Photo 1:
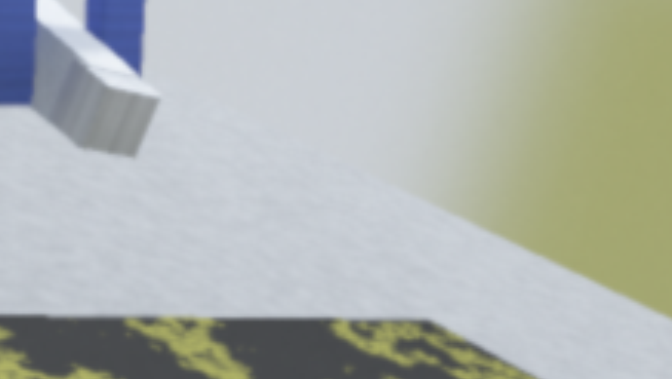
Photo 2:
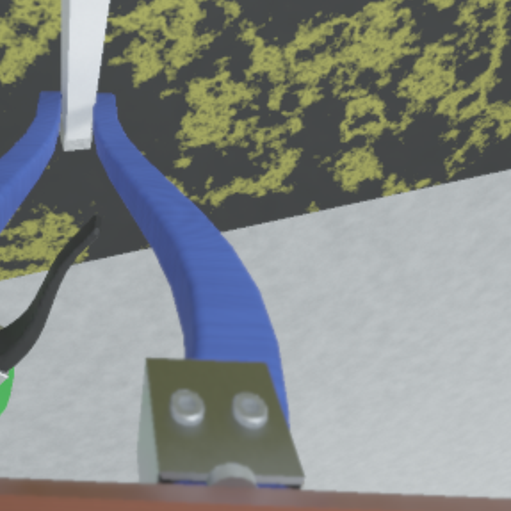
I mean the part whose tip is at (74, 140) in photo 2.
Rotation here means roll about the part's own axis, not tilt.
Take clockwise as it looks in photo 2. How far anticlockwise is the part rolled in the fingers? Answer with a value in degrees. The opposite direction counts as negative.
12

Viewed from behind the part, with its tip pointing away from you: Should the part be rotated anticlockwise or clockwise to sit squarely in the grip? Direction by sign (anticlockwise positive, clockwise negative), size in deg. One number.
-12

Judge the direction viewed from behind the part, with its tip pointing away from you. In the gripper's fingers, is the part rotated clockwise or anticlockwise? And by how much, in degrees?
12° anticlockwise
